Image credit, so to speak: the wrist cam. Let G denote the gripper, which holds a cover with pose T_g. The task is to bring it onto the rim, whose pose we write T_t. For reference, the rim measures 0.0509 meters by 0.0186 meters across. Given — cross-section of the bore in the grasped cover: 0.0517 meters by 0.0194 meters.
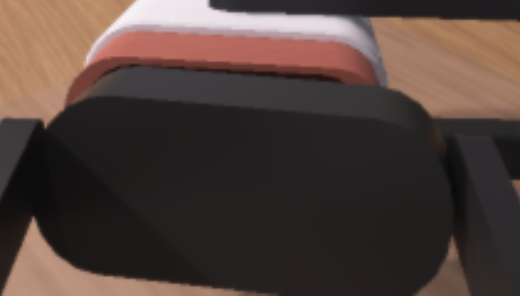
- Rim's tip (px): (224, 123)
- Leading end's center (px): (255, 155)
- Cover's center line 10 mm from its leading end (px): (242, 181)
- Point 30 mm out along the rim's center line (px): (203, 197)
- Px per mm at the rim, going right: 6.4
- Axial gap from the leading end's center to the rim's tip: 13.1 mm
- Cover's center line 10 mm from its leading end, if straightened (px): (250, 181)
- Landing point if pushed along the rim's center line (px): (259, 127)

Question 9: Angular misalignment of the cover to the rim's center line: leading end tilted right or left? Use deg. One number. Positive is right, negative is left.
6

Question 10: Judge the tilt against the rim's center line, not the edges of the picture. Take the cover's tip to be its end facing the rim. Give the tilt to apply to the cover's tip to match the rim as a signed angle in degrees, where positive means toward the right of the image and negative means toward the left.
-6°
